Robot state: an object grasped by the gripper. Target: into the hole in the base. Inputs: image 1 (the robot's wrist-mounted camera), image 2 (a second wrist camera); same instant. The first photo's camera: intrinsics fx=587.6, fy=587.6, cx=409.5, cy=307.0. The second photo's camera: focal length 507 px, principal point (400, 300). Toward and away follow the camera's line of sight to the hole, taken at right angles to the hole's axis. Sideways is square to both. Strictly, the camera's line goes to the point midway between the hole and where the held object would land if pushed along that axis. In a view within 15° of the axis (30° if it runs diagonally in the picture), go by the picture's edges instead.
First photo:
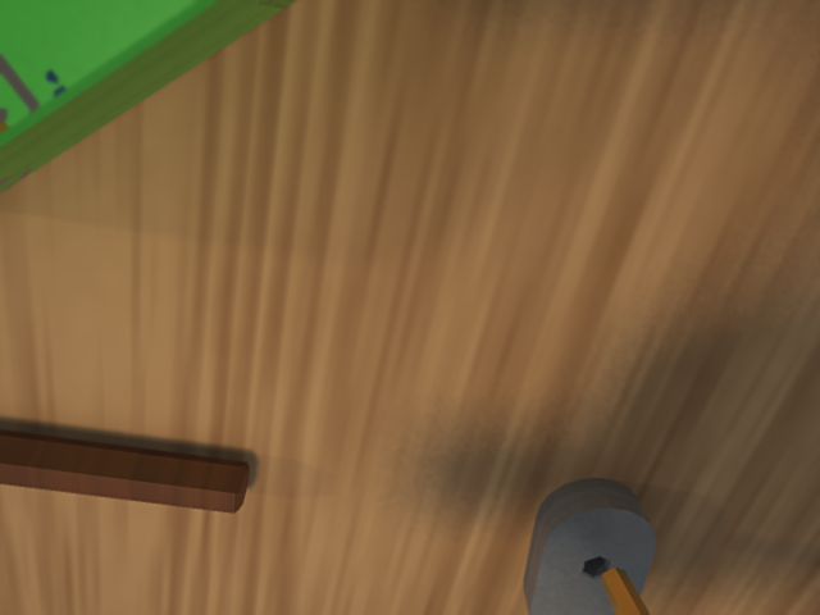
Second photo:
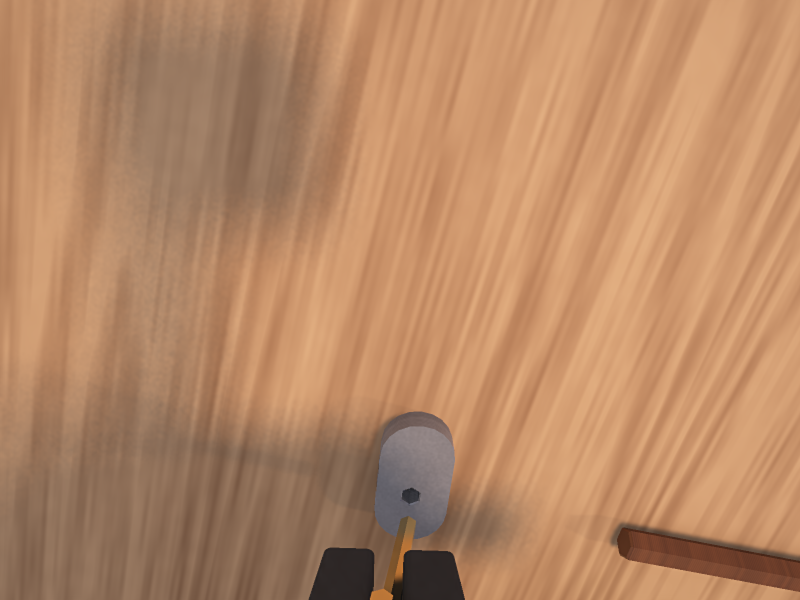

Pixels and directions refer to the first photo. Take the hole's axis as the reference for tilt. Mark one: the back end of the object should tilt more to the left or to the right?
left

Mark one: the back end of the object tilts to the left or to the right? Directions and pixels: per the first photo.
right

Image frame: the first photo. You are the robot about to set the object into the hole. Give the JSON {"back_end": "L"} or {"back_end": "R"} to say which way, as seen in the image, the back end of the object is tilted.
{"back_end": "R"}

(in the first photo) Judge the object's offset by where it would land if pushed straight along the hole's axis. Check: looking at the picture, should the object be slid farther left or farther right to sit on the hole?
Farther left

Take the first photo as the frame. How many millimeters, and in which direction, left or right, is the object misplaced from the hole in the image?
2 mm, right

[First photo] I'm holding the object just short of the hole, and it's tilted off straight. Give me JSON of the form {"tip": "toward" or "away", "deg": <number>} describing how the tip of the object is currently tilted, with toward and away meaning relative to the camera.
{"tip": "toward", "deg": 6}

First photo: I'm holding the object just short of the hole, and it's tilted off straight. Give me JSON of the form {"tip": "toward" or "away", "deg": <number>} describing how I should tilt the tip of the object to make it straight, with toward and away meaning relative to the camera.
{"tip": "away", "deg": 6}

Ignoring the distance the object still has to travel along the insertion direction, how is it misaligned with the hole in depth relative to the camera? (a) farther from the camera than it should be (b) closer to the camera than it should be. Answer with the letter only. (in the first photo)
b

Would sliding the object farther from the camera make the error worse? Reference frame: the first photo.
No

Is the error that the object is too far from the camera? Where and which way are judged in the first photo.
No
